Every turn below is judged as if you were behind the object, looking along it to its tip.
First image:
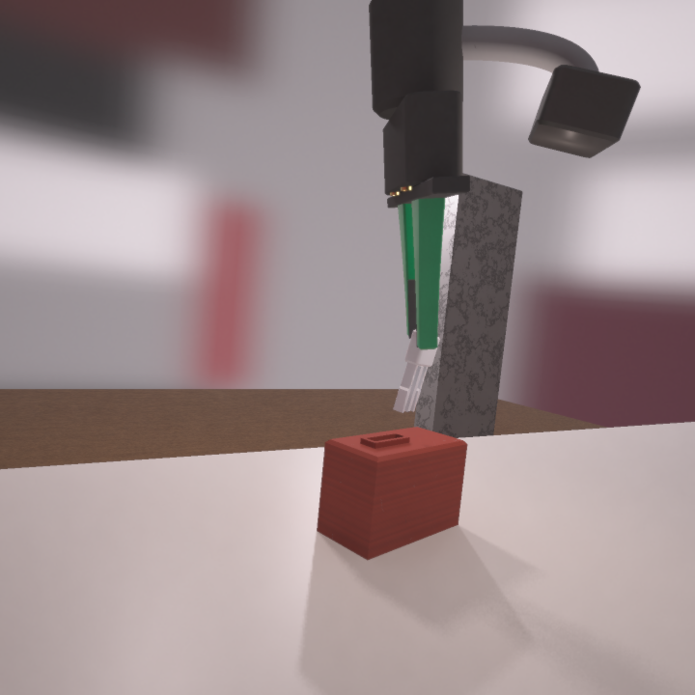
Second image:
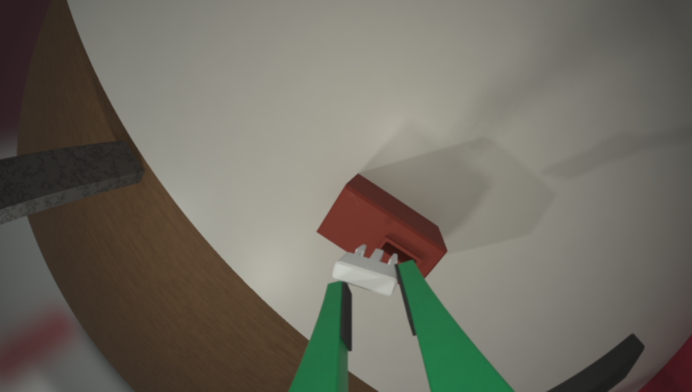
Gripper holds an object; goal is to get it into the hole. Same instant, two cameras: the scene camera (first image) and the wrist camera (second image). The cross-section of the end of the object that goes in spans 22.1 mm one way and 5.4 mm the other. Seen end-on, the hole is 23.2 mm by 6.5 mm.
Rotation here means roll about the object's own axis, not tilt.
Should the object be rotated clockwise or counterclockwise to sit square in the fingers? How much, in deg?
32° counterclockwise
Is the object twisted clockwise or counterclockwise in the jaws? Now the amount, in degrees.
32° clockwise
